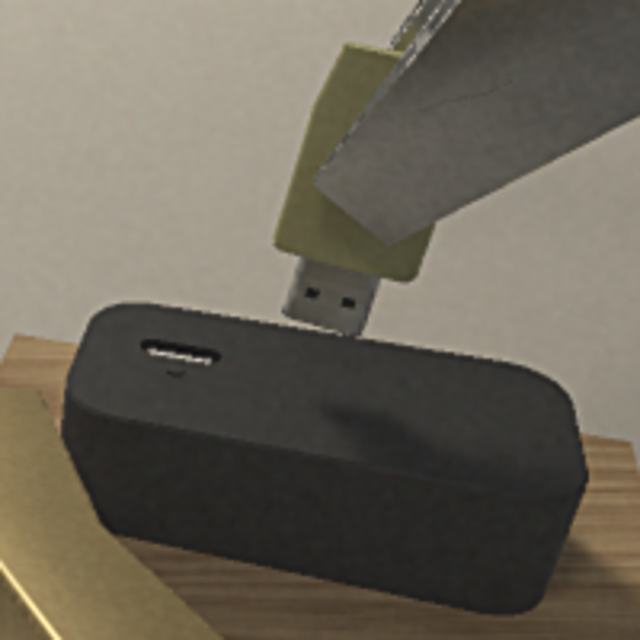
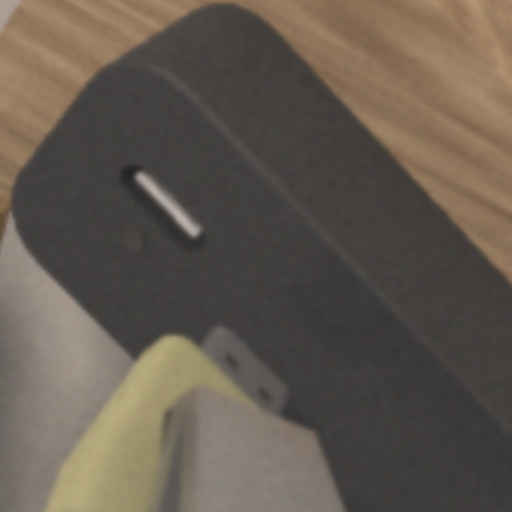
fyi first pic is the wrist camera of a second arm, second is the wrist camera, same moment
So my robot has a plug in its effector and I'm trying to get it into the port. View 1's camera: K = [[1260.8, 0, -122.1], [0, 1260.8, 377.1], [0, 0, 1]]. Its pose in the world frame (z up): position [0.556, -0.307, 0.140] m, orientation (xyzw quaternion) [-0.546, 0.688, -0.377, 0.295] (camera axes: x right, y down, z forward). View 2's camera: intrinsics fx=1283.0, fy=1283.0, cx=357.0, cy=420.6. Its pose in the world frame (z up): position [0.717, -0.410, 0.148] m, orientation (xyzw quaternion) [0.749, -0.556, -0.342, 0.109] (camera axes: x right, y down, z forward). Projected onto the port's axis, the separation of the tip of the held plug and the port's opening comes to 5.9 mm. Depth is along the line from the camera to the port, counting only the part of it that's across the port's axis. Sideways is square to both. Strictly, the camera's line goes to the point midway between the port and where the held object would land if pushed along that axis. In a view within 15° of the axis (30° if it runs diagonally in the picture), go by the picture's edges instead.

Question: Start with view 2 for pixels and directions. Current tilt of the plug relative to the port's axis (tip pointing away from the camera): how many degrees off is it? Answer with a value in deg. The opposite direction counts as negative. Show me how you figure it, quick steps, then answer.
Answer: Tip at [249, 366]
10 mm back along its center line: [211, 433]
If it were straight, that would be at [187, 436]
The difference has a component of 17.7 px toward the camera
At about 9.53 px/mm, that's 17.7 / 9.53 = 1.9 mm
Its back end leans asin(1.9 / 10) = 11° that way, so its tip points away from the camera
Final answer: 11
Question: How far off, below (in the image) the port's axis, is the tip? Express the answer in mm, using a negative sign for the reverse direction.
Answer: 13.6
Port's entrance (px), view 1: [180, 350]
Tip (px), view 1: [321, 324]
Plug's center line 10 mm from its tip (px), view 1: [351, 233]
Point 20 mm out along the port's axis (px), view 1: [207, 181]
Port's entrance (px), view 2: [162, 208]
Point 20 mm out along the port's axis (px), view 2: [16, 330]
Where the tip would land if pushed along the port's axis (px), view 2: [282, 329]
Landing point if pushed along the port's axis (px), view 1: [310, 372]
